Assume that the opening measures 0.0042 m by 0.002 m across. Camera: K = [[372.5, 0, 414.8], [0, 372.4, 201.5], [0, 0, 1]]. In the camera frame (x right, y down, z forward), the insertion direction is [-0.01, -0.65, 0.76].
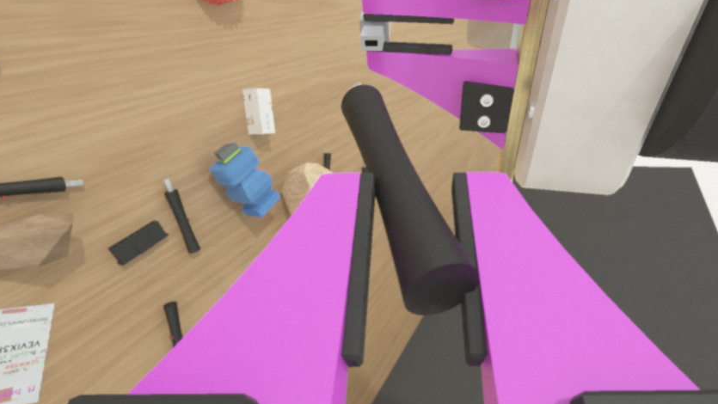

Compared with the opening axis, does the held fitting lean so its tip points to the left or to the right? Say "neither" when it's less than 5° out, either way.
Left
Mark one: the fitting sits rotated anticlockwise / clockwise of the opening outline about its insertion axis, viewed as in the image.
anticlockwise
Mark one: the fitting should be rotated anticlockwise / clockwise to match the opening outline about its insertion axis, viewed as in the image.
clockwise
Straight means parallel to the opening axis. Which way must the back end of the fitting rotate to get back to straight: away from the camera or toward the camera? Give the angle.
Away from the camera, 6°
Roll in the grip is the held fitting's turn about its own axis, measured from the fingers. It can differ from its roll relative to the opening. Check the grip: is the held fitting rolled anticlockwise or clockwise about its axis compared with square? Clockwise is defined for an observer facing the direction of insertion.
Anticlockwise
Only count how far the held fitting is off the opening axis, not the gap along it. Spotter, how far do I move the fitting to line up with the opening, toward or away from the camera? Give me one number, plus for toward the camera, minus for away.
+3.0 mm
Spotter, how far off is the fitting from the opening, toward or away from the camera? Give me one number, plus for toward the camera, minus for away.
-3.0 mm
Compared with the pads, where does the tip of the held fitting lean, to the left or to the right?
Left
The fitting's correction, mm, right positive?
1.1 mm
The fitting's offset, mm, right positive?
-1.1 mm
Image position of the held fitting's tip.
(354, 87)
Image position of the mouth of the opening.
(371, 43)
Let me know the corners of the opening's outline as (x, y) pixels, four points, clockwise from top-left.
(364, 40), (377, 40), (378, 46), (364, 46)
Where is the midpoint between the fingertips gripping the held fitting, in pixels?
(413, 179)
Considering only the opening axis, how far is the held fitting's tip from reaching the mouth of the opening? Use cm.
2.82 cm
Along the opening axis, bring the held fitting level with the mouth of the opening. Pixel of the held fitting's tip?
(365, 51)
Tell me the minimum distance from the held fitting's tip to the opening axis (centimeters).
0.32 cm
